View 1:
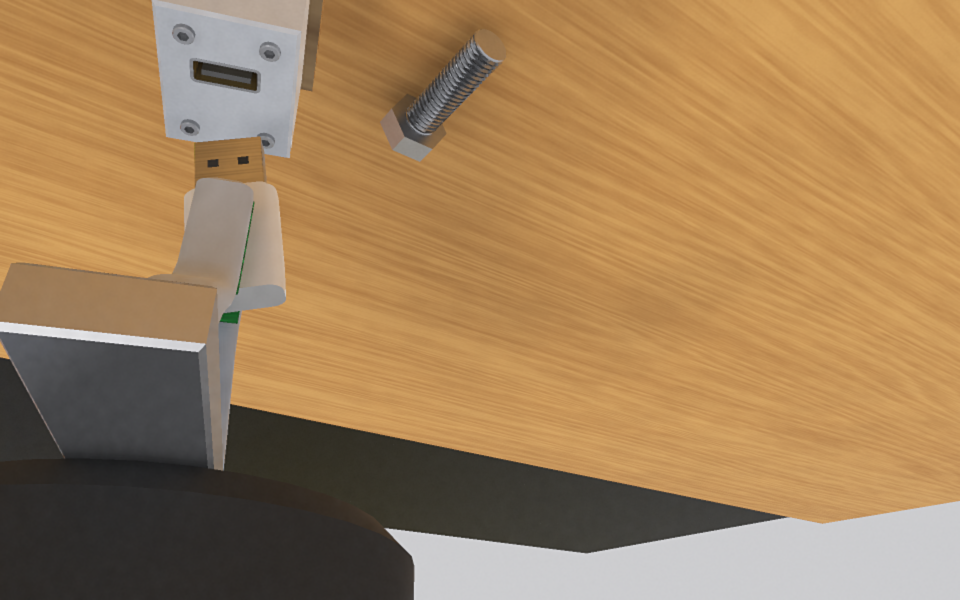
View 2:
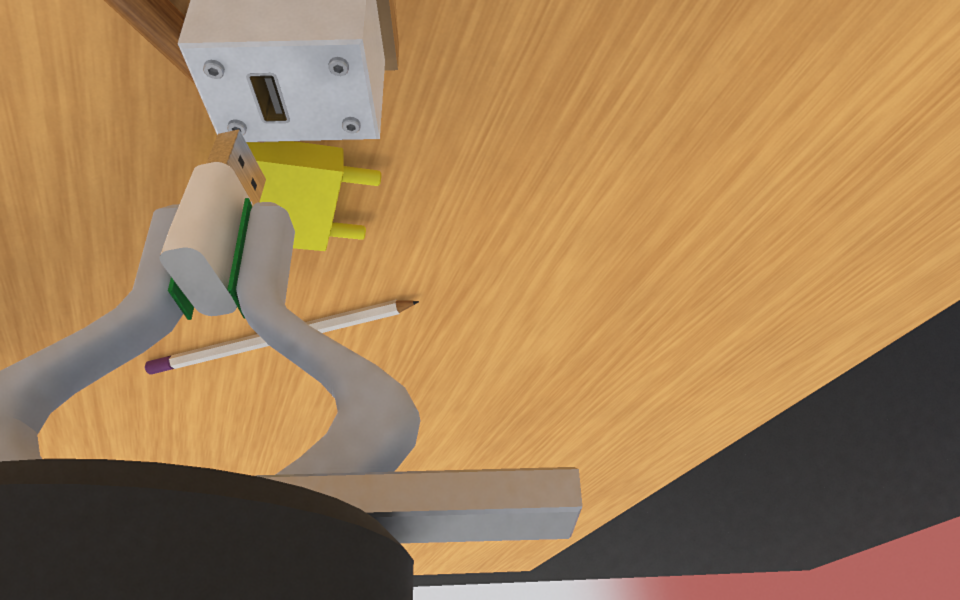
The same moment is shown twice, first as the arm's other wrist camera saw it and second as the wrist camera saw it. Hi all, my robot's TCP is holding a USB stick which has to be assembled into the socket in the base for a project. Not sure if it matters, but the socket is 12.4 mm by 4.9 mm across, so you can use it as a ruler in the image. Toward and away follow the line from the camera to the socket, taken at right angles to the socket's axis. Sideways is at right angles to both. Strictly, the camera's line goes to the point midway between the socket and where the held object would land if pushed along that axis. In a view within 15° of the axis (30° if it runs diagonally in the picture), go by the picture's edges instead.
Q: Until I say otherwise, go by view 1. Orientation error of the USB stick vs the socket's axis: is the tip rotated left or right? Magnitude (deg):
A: 10.5° left
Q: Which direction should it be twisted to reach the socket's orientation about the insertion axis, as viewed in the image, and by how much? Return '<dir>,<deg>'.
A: clockwise,11.5
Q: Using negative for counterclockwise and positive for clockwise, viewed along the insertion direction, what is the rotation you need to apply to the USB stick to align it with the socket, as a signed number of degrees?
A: +11.5°
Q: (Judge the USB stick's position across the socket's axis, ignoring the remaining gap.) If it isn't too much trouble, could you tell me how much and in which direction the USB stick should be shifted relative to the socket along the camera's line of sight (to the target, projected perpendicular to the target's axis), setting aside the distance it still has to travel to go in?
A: 2.0 mm away from the camera
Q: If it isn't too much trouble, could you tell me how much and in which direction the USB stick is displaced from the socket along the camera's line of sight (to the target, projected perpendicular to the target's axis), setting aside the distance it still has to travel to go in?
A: 2.0 mm toward the camera
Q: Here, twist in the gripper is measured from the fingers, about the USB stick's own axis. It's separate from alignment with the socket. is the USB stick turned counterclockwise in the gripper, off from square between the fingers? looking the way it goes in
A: yes
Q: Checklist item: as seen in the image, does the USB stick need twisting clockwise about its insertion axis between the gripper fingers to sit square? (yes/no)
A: Yes
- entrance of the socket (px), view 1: (225, 75)
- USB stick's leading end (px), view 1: (229, 146)
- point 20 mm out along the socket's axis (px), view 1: (208, 148)
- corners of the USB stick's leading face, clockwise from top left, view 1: (193, 141), (260, 135), (264, 151), (199, 158)
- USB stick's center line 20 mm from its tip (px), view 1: (234, 232)
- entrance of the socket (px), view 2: (268, 99)
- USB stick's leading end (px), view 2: (242, 156)
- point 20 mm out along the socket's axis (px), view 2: (255, 170)
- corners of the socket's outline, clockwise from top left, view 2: (248, 75), (273, 75), (287, 120), (264, 121)
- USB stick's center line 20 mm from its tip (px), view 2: (219, 226)
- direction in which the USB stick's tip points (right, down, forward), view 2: [-0.02, -0.73, 0.68]
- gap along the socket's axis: 20.1 mm
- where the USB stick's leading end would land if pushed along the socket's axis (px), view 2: (257, 84)
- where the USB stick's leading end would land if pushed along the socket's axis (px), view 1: (245, 74)
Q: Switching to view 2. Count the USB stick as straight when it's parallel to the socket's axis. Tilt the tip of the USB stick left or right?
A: Left
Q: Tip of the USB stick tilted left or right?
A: Right
